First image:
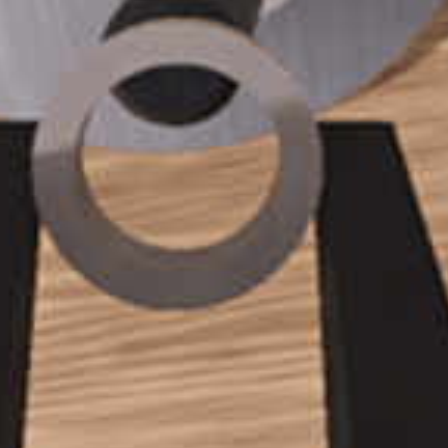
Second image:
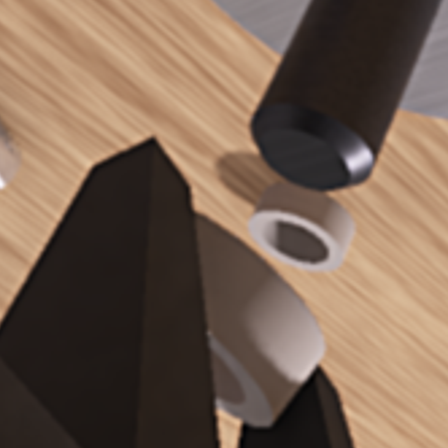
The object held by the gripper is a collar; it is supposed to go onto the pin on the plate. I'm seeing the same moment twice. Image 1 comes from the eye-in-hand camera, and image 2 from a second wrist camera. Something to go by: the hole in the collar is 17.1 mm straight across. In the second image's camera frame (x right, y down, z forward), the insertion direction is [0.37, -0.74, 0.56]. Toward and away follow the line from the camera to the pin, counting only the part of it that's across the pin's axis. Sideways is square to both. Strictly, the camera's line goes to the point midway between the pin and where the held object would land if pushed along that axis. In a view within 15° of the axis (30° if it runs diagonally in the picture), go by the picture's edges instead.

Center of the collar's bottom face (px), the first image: [181, 151]
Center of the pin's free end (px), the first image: [169, 65]
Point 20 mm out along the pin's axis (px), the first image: [135, 141]
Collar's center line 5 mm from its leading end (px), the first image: [179, 160]
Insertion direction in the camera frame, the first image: [0.05, -0.25, 0.97]
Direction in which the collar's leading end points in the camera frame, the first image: [-0.07, -0.01, 1.00]
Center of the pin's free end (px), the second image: [304, 161]
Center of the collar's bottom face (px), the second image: [230, 279]
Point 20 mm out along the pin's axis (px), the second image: [234, 314]
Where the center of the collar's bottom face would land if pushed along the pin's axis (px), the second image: [296, 138]
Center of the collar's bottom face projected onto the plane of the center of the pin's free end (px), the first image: [206, 80]
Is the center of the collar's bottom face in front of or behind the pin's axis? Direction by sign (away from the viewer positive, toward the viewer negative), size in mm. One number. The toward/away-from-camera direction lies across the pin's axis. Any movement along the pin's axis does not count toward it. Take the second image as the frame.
-3.6
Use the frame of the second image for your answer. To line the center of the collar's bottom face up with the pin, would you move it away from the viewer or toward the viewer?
Away
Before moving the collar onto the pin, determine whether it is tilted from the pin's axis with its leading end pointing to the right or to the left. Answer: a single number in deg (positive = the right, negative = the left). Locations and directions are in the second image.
+14
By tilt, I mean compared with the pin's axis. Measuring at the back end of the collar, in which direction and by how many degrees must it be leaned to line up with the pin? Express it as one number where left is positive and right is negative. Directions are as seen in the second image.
-14°
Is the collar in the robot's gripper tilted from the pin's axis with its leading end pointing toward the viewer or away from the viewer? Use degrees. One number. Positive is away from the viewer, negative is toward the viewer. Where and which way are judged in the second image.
-7
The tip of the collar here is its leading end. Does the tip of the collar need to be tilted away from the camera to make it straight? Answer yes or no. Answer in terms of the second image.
yes
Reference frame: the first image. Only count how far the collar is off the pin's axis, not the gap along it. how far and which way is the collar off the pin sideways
4.0 mm right
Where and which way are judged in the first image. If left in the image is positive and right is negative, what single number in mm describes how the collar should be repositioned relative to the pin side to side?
+4.0 mm
